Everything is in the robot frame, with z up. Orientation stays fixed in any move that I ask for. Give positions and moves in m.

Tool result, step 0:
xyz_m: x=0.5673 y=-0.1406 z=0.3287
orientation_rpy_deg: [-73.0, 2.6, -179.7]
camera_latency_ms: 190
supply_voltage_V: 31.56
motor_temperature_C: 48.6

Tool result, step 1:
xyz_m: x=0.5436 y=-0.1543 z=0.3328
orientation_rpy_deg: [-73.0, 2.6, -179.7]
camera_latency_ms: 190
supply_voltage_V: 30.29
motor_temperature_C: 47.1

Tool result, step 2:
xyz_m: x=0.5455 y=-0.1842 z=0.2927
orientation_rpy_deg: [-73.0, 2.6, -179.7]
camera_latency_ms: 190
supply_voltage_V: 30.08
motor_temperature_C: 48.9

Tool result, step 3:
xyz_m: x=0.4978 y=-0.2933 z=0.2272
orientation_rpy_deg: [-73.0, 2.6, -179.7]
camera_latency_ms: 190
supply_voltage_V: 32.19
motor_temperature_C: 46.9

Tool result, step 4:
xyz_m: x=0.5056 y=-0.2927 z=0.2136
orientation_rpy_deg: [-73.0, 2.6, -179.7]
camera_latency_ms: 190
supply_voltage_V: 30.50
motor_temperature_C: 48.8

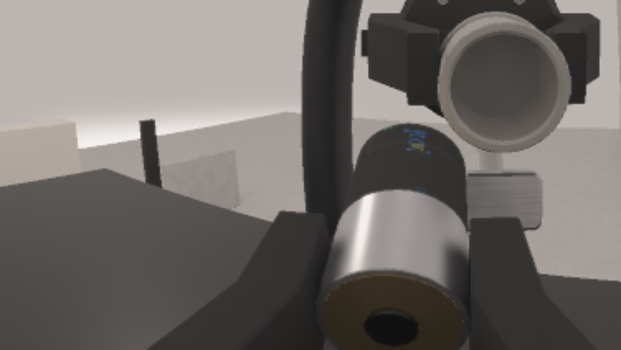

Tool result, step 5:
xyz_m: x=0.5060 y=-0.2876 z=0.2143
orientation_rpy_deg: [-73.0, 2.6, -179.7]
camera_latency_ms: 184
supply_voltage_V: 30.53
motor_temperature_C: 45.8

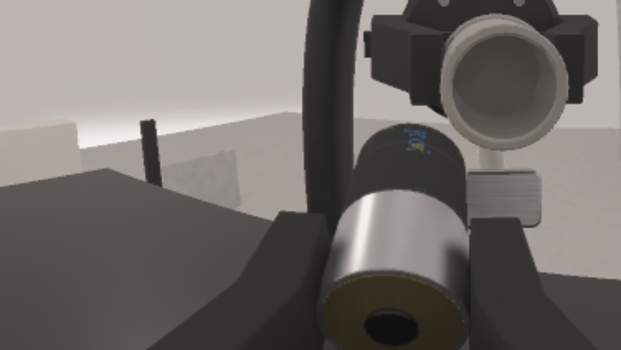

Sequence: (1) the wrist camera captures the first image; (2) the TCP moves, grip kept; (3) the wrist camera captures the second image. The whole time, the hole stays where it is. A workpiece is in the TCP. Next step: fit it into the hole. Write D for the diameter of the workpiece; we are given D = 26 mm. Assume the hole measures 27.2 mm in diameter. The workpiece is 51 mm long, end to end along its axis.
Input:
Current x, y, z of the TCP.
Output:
x=0.5060 y=-0.2876 z=0.2143

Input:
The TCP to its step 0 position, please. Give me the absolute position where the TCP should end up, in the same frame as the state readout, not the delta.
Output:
x=0.5673 y=-0.1406 z=0.3287
